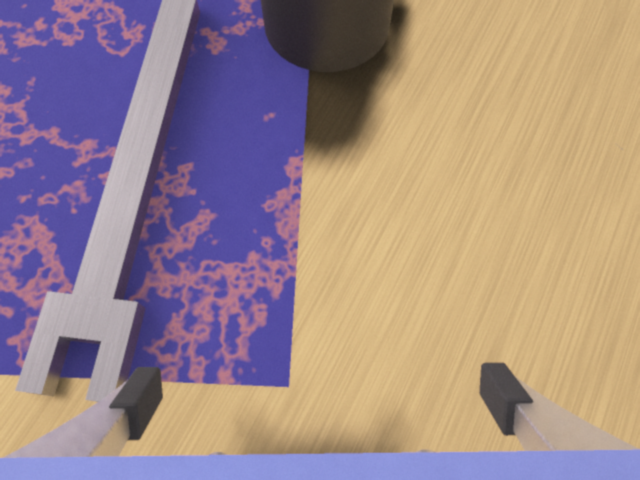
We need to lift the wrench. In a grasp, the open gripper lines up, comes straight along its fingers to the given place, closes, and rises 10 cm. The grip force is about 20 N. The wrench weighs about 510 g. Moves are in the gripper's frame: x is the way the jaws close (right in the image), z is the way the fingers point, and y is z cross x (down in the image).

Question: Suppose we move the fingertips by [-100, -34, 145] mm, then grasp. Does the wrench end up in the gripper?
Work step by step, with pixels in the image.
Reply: Open fingertips: [46, 187] and [208, 185]
Their height above the table: 8 mm
Way in: clear.
The fingers overlap it by 7 mm from their tips.
Width at the pads: 21 mm
Once gripped, the pads press on it about 10° from head-on.
Weight: about 510 g
Center of mass: [130, 185]
The pads can hold that.
Answer: Yes

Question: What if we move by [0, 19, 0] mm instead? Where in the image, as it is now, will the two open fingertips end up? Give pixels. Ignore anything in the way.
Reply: [168, 445] and [475, 441]

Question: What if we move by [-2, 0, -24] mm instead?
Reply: [122, 436] and [503, 431]
